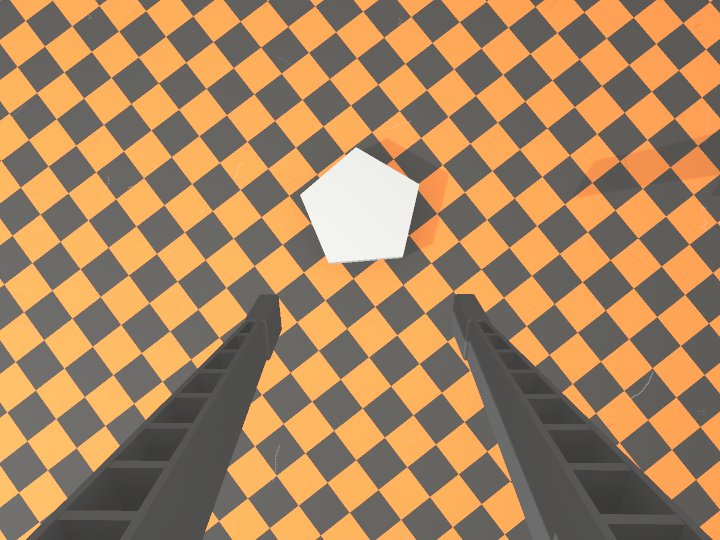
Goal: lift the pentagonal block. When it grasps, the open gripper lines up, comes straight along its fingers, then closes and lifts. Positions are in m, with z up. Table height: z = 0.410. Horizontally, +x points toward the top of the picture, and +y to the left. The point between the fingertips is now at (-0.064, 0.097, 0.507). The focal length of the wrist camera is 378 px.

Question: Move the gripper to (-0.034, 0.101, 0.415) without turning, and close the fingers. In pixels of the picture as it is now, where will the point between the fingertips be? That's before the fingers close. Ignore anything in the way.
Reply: (359, 254)

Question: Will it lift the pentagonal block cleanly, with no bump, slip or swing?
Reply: Yes.

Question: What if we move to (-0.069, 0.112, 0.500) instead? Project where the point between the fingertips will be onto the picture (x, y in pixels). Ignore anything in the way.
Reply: (329, 322)

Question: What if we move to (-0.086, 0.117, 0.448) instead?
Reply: (330, 345)
